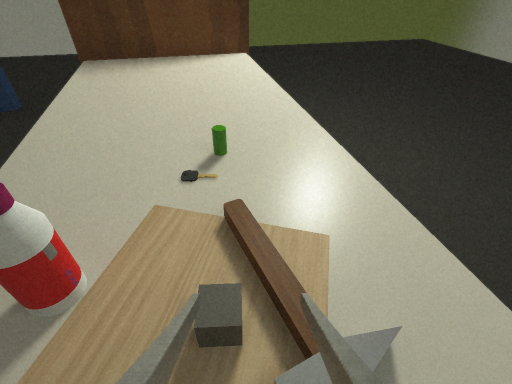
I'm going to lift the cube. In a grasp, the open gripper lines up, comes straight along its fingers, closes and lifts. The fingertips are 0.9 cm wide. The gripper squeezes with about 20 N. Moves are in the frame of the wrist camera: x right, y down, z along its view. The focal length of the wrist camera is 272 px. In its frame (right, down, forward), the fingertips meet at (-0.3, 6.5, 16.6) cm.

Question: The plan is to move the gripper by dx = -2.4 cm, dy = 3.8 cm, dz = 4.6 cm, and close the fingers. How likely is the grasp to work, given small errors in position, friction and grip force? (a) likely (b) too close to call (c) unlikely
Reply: b

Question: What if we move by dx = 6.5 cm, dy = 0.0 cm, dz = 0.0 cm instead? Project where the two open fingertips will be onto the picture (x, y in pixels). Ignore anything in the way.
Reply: (308, 299) and (407, 299)

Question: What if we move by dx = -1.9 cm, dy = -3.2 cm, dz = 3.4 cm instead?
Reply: (184, 236) and (267, 237)
